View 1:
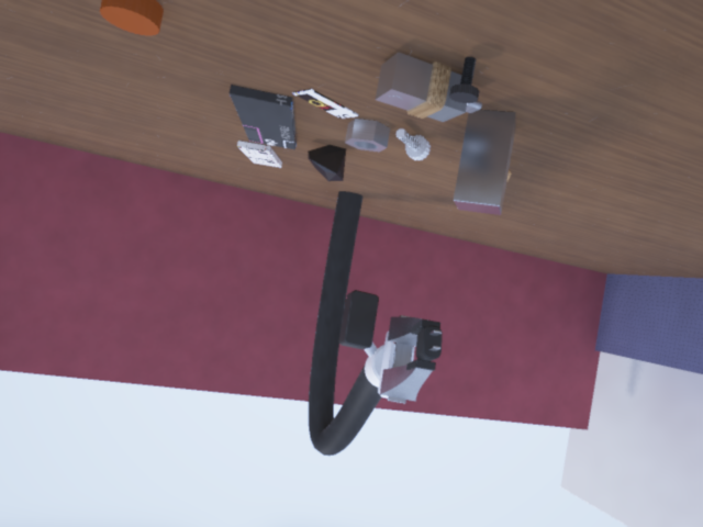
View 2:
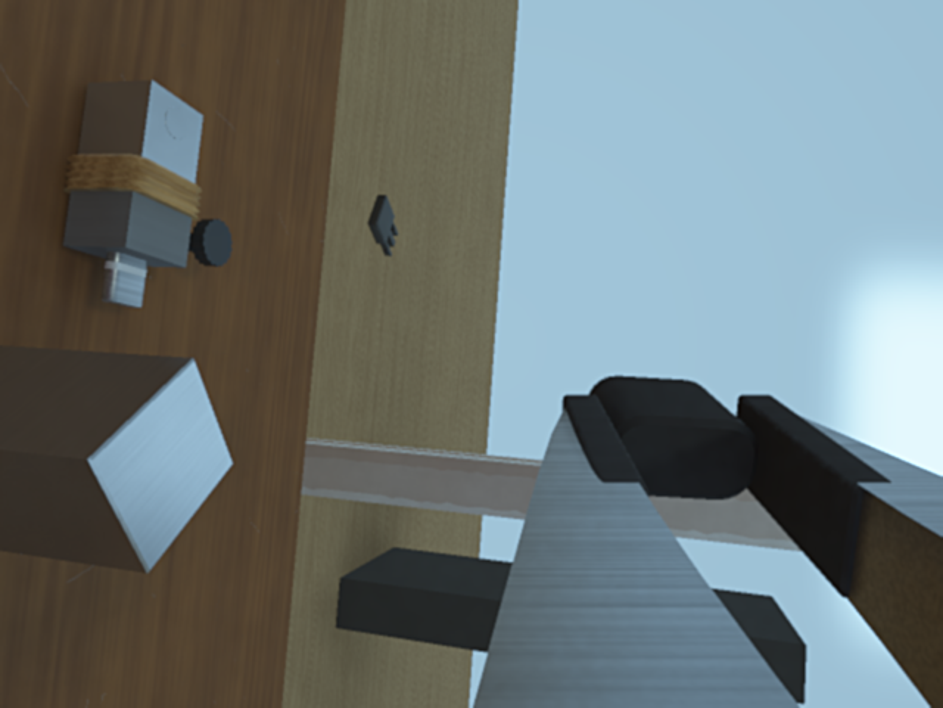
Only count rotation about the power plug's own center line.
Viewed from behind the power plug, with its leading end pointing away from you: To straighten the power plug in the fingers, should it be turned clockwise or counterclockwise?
counterclockwise
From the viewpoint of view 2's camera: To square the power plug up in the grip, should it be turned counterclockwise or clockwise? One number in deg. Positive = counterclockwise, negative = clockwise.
4
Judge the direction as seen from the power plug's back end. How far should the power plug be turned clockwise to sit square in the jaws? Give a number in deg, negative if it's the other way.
-4
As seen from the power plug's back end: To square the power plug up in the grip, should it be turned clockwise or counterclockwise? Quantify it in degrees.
counterclockwise, 4°
